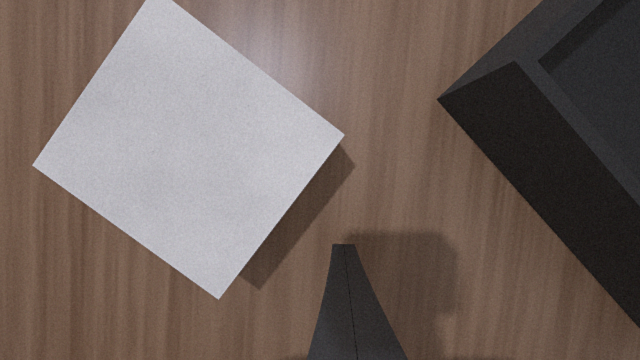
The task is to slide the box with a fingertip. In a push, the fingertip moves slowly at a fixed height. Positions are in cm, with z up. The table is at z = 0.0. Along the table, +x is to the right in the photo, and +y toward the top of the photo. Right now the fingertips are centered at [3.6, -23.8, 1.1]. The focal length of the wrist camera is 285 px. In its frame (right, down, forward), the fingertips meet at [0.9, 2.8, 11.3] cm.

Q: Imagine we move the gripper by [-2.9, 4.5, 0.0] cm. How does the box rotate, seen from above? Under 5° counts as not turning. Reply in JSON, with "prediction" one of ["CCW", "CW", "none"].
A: {"prediction": "CCW"}

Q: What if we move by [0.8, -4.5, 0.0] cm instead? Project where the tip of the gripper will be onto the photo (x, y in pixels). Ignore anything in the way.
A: [362, 359]
